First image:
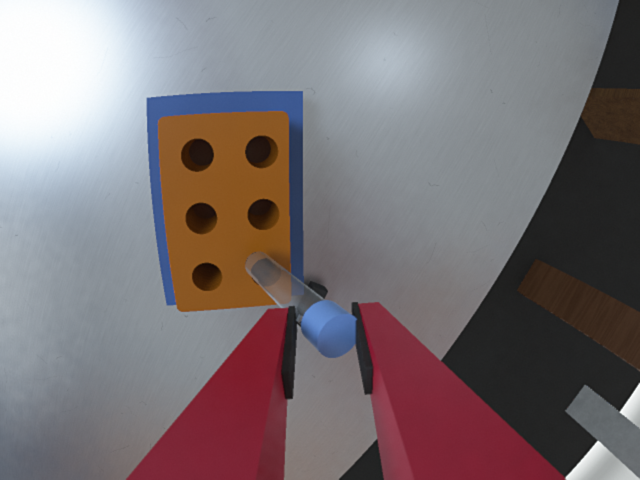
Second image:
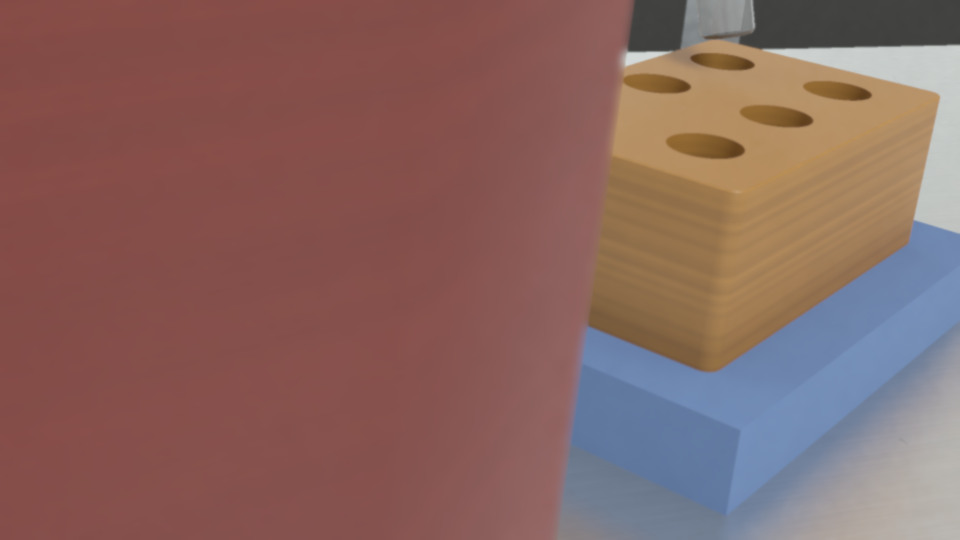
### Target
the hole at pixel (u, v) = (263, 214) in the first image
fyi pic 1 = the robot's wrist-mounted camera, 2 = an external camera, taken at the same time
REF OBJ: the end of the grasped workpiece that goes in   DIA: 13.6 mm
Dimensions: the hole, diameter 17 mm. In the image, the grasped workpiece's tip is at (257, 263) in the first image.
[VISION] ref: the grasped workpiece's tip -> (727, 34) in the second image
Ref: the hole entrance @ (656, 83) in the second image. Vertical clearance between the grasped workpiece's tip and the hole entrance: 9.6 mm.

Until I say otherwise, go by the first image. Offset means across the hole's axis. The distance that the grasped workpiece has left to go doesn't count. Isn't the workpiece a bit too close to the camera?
No
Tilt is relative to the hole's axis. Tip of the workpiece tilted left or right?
Left
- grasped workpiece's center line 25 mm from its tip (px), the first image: (275, 280)
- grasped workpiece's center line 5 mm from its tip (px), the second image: (725, 15)
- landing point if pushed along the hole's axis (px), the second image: (722, 71)
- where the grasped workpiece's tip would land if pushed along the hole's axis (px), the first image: (255, 257)
